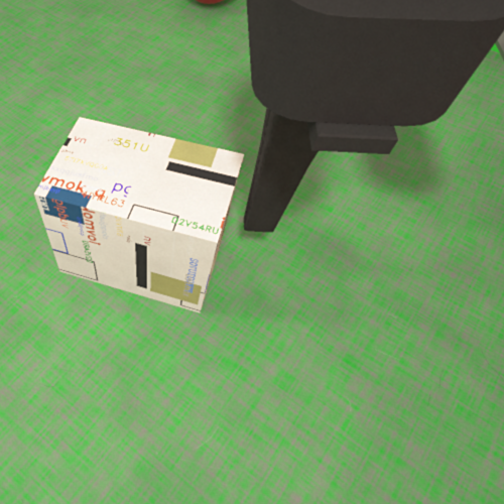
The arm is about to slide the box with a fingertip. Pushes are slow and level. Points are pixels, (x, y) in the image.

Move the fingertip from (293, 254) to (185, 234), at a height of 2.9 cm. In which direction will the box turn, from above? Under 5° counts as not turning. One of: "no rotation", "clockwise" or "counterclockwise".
no rotation
